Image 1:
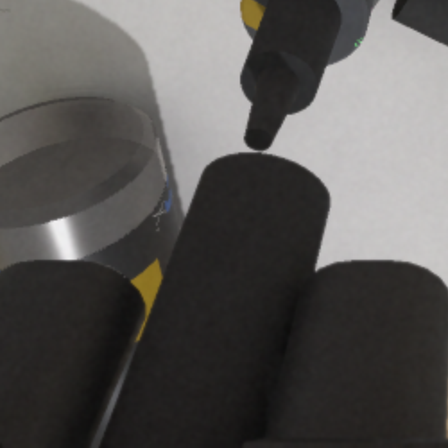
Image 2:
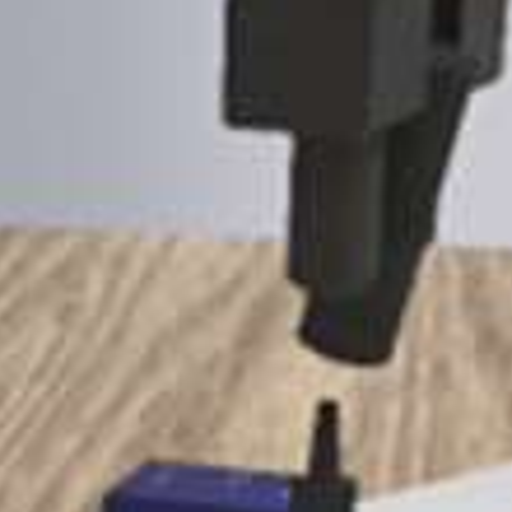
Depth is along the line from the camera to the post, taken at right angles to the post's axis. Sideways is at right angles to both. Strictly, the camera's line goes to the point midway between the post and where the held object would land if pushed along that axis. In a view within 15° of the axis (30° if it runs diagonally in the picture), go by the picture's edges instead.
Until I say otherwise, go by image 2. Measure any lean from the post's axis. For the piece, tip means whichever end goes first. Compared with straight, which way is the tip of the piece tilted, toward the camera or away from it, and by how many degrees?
Away from the camera, 8°
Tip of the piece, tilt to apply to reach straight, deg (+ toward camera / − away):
8°
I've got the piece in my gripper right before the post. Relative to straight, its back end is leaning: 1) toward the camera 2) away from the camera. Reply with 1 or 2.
1
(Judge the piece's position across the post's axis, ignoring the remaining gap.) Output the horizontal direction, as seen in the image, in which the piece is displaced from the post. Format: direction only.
right
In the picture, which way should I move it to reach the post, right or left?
left
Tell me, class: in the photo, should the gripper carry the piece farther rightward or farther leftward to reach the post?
It should carry it farther leftward.
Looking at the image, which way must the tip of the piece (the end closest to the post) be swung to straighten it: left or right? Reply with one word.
right
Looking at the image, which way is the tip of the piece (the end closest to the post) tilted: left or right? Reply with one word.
left
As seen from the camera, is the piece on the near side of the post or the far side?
far
